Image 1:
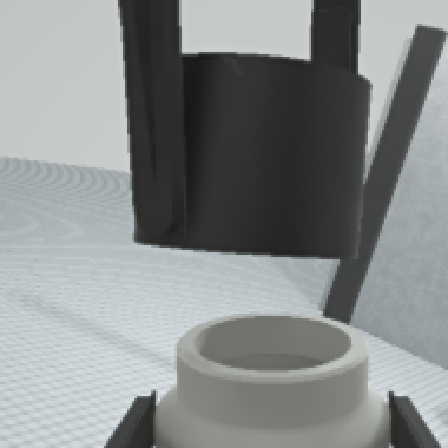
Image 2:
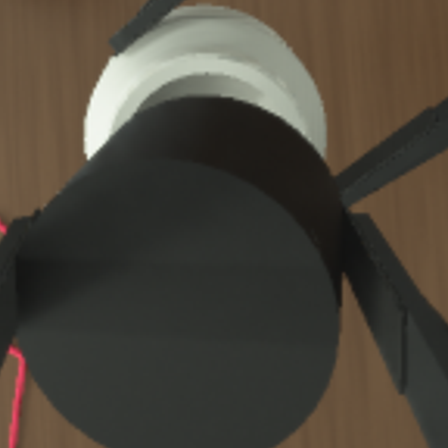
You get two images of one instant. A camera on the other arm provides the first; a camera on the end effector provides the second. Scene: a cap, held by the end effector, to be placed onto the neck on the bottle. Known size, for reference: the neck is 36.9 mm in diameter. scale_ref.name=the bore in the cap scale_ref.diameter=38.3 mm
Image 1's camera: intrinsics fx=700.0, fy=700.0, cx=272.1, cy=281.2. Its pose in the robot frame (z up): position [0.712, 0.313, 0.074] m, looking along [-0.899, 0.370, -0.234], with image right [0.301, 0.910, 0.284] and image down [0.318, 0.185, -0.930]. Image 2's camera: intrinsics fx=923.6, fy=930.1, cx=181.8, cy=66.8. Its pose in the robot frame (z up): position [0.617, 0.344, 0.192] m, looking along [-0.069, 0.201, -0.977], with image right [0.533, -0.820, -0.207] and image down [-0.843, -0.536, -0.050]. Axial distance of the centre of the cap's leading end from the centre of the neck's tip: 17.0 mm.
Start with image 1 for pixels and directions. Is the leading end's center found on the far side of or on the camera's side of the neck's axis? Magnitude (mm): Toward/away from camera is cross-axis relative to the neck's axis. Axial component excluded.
far side, 4.1 mm
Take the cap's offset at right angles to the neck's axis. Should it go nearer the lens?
Yes
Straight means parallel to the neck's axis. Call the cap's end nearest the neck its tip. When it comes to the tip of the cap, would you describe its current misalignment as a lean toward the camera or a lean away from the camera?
Toward
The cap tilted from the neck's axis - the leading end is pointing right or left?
left
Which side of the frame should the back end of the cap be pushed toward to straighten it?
Left
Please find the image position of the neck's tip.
[272, 340]
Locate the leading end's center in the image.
[246, 249]
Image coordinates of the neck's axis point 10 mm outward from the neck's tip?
[272, 290]
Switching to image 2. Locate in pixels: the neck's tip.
[207, 158]
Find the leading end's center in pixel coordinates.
[210, 224]
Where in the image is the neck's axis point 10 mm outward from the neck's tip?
[208, 173]
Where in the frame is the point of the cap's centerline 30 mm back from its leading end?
[172, 314]
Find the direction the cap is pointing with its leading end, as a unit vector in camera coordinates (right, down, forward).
[0.19, -0.22, 0.96]
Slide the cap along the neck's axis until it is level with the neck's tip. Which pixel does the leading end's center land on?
[208, 193]
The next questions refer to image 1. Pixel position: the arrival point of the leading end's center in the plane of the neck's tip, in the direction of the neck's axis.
[247, 333]
